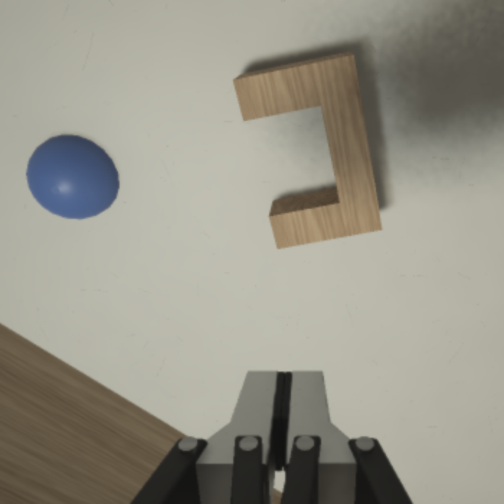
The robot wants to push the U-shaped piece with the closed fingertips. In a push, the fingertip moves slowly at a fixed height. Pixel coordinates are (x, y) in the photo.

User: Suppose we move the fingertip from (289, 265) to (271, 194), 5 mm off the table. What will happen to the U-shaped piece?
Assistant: It slides, and turns clockwise by about 20° (seen from above).
